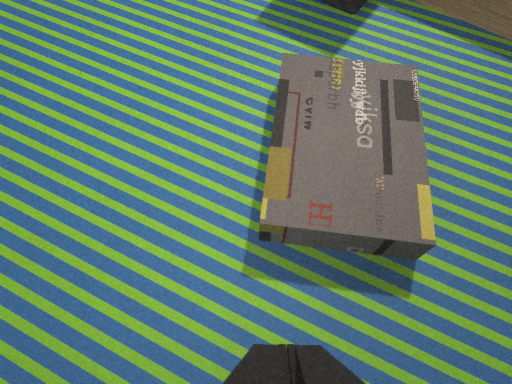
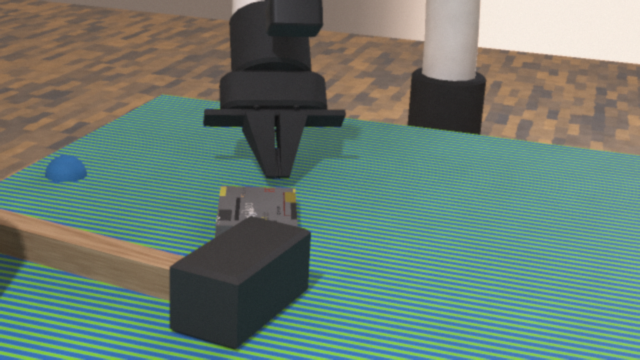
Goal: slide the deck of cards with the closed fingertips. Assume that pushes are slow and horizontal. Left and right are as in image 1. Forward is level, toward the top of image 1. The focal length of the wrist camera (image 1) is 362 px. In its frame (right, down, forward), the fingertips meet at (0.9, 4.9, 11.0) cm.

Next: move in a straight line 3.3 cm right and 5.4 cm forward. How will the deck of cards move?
It slides, and turns counterclockwise by about 10° (seen from above).
